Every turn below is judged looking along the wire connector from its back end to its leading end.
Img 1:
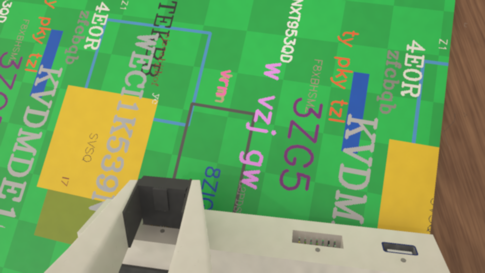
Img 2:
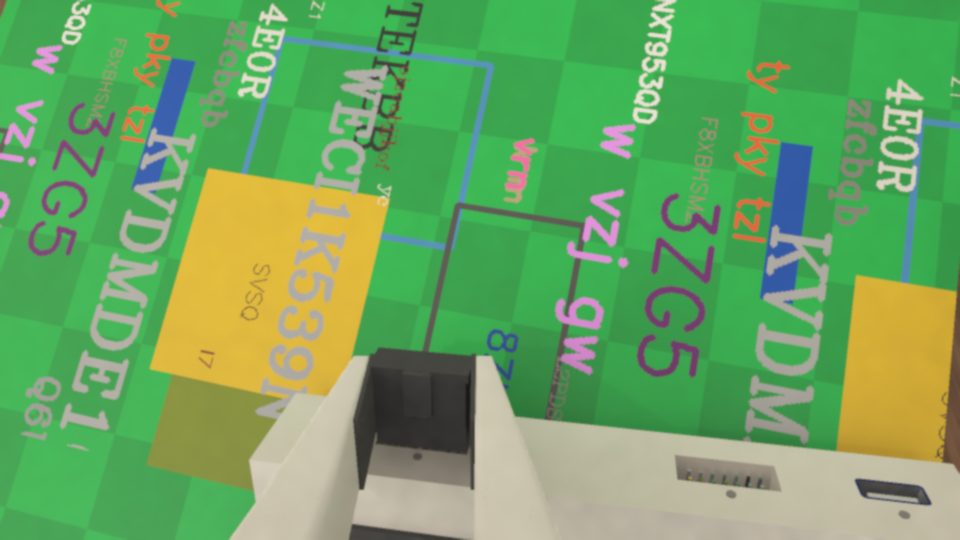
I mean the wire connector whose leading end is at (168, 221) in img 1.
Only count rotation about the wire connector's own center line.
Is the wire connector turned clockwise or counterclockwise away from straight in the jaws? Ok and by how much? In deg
10° clockwise
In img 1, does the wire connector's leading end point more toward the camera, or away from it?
Away
